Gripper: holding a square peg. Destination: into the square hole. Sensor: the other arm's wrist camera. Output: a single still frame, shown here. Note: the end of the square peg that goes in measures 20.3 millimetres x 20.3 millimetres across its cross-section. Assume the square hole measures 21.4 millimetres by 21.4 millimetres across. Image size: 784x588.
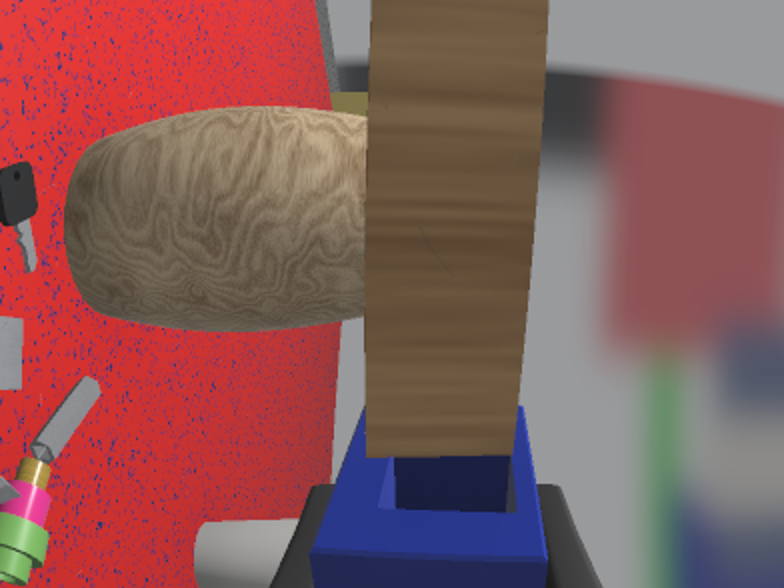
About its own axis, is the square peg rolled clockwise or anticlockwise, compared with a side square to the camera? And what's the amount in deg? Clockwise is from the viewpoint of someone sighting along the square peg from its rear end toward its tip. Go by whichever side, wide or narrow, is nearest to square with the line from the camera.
anticlockwise, 7 deg
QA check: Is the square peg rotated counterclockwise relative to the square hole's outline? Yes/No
Yes
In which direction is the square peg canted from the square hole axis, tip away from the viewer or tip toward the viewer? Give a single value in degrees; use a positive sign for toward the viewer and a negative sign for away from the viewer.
-1
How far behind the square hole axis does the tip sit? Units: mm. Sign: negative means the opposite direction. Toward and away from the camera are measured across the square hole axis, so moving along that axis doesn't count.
-5.1
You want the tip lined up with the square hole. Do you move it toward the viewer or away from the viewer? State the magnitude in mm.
away, 5.1 mm
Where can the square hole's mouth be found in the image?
[449, 475]
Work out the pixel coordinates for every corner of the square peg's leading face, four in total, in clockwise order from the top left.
[364, 395], [486, 394], [512, 454], [366, 457]
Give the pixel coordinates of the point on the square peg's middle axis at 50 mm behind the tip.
[447, 75]
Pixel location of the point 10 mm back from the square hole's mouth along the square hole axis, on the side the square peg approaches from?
[450, 421]
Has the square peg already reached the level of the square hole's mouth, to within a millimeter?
no
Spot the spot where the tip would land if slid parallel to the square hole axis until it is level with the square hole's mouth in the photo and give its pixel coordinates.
[432, 491]
